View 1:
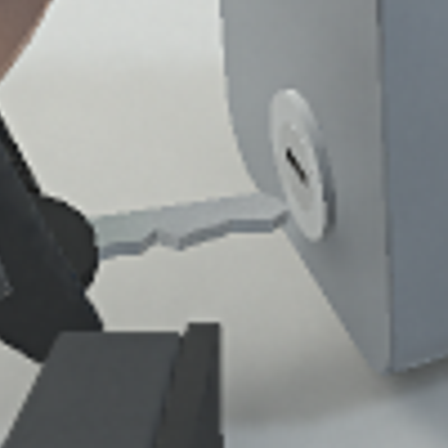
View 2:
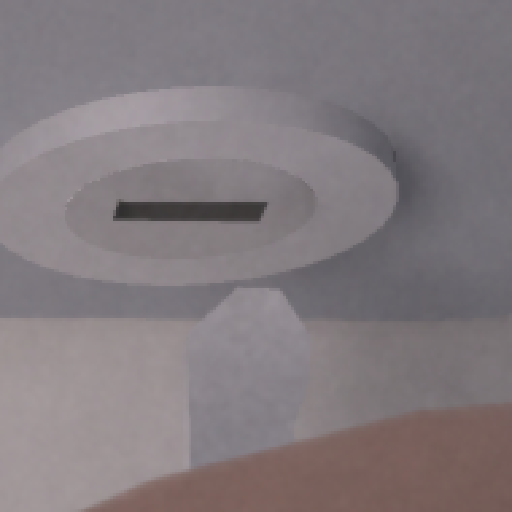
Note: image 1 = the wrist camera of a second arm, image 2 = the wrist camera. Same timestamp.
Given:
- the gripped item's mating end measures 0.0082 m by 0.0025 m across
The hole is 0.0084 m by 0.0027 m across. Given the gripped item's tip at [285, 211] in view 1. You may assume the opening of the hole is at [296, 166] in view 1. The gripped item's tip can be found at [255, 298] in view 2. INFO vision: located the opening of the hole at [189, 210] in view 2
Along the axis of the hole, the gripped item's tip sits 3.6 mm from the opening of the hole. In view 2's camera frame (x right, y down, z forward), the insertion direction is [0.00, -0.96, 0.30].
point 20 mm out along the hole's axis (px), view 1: [171, 200]
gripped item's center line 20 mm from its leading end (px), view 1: [157, 231]
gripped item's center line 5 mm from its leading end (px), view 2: [257, 376]
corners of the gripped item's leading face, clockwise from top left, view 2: [237, 287], [280, 289], [272, 308], [231, 306]
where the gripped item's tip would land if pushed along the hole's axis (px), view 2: [252, 241]
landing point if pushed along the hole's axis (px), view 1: [308, 205]
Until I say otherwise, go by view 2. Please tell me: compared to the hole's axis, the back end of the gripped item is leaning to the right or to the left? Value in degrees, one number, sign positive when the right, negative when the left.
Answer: -1
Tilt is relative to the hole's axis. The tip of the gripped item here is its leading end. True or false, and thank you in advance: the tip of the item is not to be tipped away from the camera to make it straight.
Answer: True
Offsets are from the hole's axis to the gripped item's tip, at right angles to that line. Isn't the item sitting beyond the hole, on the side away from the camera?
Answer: Yes
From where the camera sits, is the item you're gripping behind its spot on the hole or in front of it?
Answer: Behind
